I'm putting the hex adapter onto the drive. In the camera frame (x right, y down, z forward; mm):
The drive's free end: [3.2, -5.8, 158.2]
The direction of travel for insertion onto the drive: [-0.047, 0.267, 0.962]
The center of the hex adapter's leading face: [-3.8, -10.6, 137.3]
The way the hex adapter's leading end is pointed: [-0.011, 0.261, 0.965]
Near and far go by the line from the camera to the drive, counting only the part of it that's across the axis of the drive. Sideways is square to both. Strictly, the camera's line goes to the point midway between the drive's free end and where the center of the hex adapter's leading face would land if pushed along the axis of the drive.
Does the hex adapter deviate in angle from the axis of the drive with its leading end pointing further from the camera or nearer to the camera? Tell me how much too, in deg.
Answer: 0.6° further
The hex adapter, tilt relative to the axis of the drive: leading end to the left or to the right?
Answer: Right
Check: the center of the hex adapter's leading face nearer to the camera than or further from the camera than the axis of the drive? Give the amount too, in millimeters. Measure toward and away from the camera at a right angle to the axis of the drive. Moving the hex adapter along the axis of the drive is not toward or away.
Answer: 2.0 mm nearer
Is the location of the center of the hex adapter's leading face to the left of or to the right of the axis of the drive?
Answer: Left
